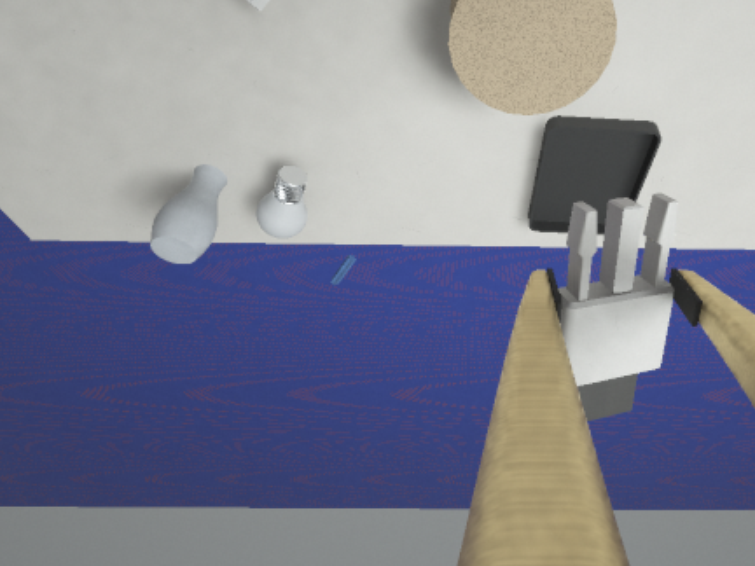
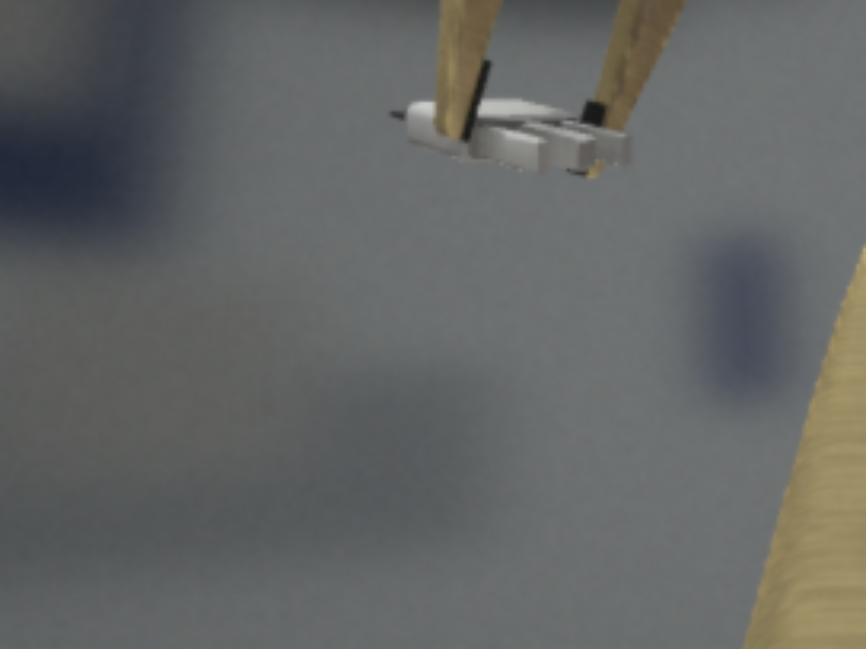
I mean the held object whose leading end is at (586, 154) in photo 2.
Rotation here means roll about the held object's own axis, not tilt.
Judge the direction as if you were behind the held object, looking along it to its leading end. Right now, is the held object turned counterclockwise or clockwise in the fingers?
clockwise
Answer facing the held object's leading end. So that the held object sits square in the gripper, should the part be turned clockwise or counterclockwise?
clockwise
